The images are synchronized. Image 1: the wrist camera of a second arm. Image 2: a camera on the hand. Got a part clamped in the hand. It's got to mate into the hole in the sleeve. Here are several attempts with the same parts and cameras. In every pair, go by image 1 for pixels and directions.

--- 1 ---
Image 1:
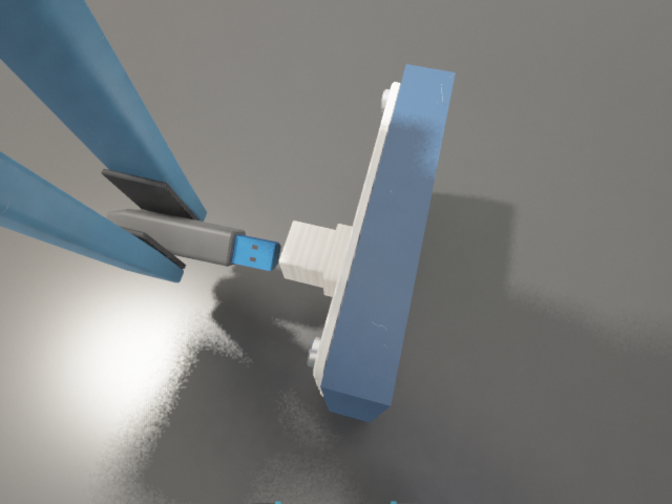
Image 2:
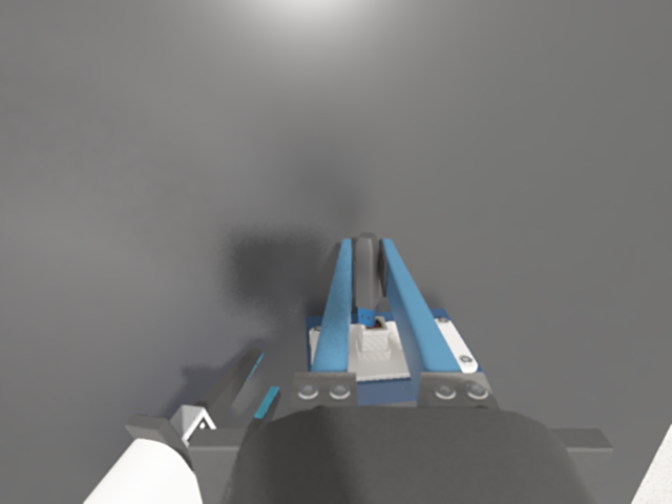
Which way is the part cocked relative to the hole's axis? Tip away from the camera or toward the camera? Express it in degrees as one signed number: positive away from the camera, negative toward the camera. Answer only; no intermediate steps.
0.4

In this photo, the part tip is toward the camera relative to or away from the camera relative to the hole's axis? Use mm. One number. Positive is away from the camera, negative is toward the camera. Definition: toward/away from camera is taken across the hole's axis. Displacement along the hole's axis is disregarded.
-2.9

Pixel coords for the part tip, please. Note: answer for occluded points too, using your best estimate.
(276, 256)

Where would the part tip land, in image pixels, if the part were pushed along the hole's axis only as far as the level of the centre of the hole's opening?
(284, 257)

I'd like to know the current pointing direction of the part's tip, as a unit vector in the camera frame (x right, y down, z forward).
[0.97, 0.20, -0.11]

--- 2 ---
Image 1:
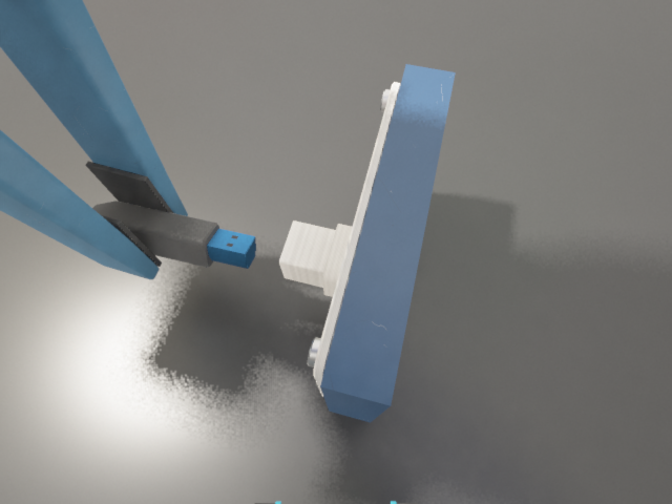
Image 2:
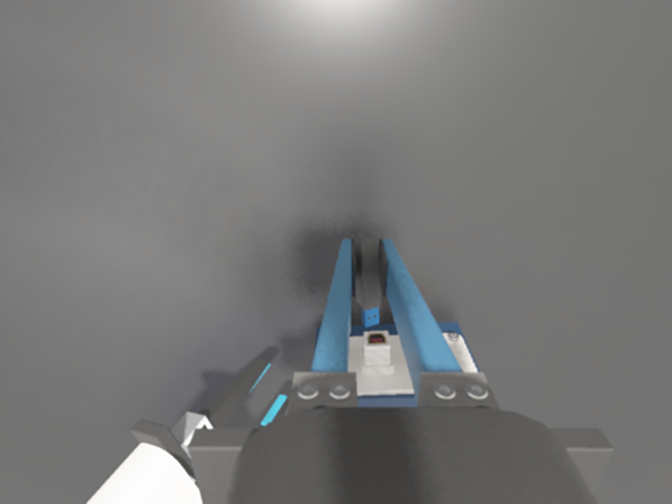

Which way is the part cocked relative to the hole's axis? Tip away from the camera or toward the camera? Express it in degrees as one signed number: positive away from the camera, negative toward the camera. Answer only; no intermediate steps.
0.3

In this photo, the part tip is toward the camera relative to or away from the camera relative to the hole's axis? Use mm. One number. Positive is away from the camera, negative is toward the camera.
-0.8

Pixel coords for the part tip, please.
(251, 254)

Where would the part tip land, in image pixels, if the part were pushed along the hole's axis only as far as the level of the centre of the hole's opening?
(285, 262)

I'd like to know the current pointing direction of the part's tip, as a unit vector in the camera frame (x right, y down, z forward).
[0.97, 0.21, -0.11]

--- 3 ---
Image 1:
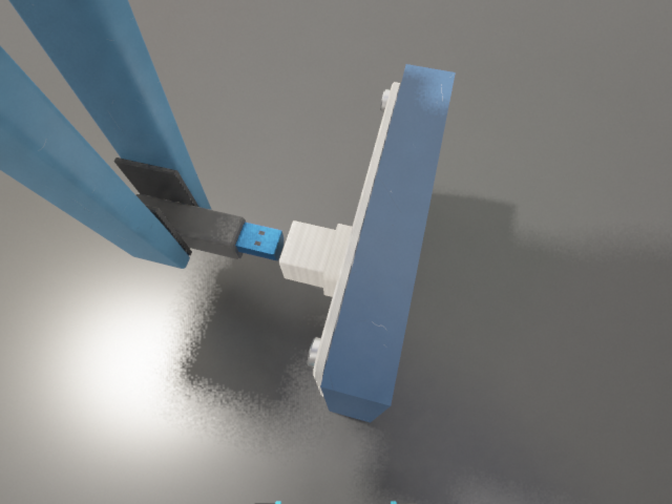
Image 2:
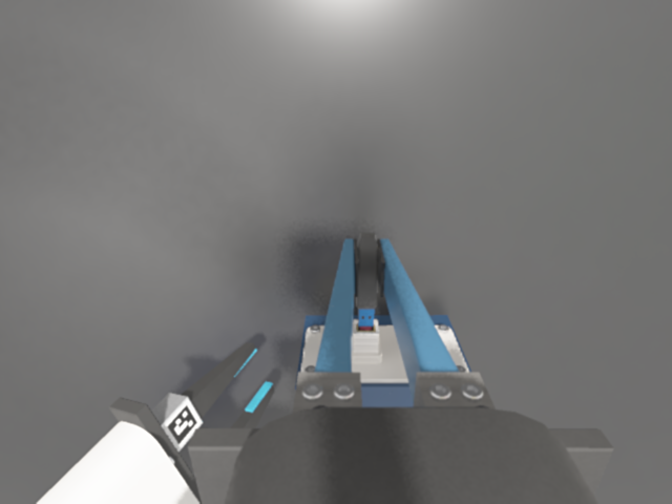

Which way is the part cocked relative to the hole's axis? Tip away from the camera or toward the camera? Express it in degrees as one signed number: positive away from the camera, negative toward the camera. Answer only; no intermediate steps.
0.0

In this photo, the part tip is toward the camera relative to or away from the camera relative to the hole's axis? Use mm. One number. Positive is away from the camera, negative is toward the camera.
0.0

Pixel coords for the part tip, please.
(280, 247)

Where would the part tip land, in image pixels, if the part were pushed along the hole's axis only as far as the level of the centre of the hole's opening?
(289, 250)

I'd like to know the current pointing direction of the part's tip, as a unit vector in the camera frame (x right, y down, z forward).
[0.97, 0.22, -0.12]

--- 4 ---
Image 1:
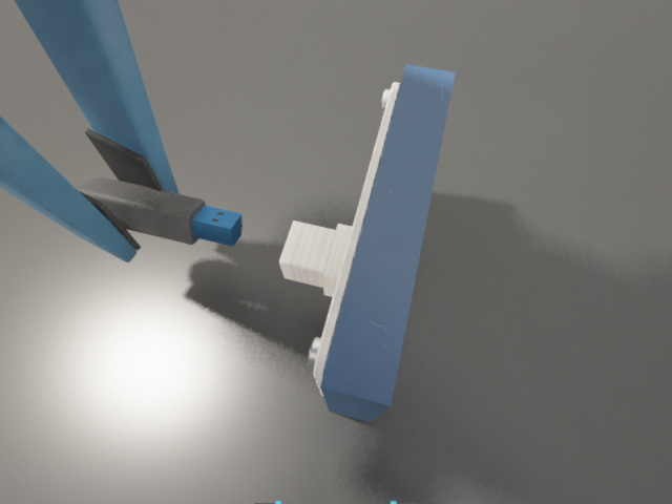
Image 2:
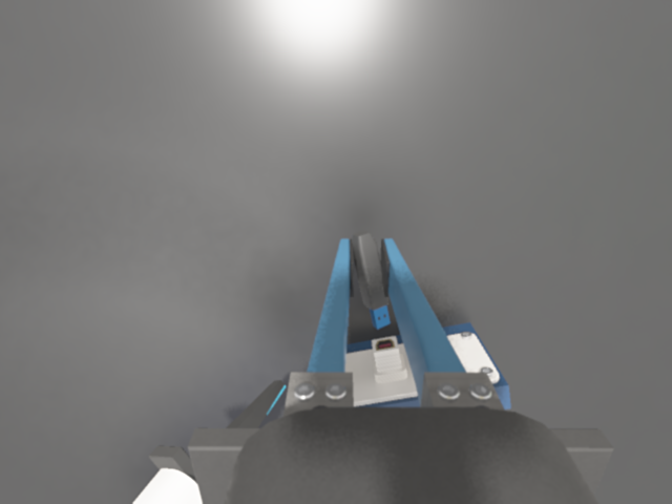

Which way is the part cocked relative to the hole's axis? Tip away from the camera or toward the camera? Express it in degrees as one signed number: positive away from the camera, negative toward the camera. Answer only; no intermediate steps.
0.0

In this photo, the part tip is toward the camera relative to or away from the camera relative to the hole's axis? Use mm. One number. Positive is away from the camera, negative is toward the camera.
-4.1

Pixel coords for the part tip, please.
(237, 231)

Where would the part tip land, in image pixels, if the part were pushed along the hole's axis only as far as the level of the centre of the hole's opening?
(287, 243)

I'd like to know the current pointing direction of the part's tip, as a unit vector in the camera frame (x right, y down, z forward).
[0.97, 0.22, -0.12]

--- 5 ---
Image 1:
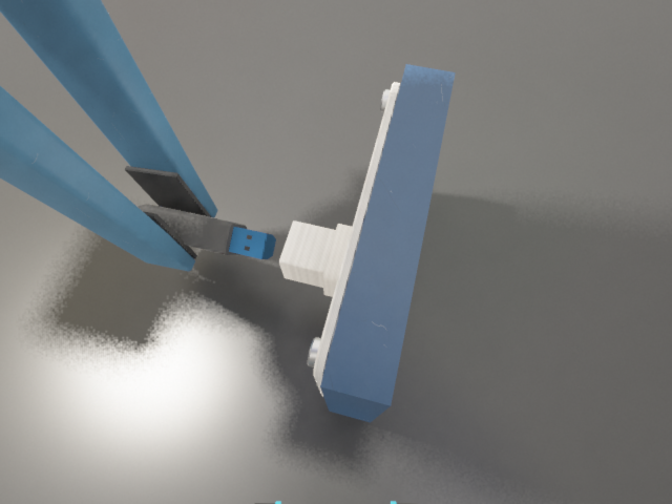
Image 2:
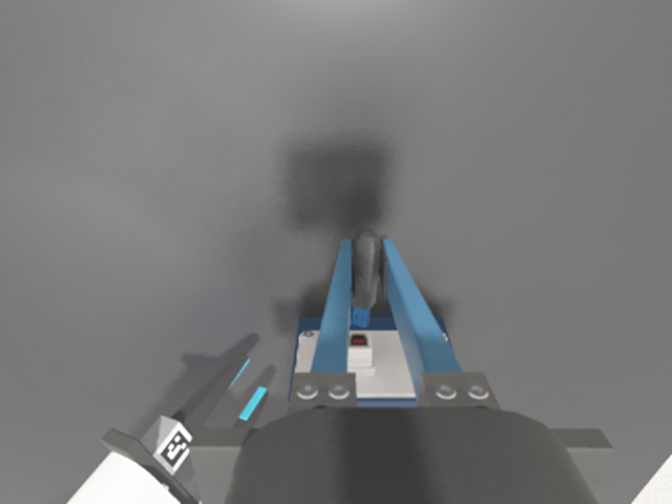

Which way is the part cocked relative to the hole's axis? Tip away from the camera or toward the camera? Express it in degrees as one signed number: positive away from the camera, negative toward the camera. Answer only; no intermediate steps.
-10.4

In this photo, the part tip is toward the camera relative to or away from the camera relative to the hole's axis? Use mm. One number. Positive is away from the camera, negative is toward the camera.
5.4

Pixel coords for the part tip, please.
(269, 247)

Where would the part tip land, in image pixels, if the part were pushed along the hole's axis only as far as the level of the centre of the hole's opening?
(292, 252)

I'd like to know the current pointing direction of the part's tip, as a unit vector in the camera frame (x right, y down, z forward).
[0.93, 0.21, -0.30]

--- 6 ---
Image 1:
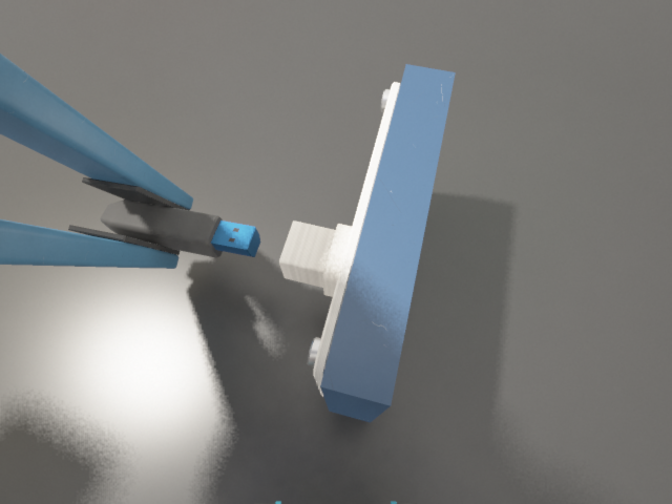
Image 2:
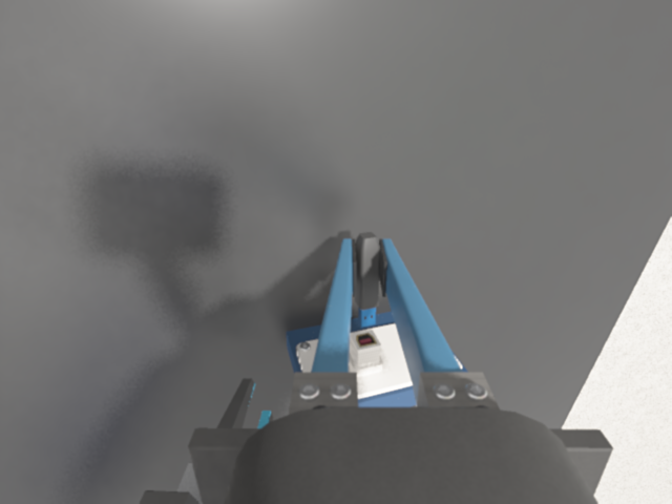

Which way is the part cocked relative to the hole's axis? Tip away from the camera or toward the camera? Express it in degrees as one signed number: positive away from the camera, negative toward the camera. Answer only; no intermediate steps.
-5.4

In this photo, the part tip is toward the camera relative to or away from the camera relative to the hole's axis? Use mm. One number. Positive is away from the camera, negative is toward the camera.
1.6

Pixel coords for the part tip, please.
(254, 244)

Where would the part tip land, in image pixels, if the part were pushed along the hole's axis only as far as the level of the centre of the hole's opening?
(289, 252)

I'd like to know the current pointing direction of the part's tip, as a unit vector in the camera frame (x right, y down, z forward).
[0.96, 0.18, -0.21]
